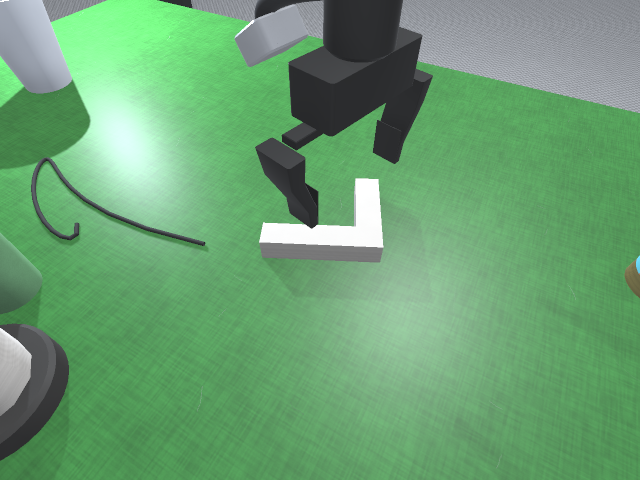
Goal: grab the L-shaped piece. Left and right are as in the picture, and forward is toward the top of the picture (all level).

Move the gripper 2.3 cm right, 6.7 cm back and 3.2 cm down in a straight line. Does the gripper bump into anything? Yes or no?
No
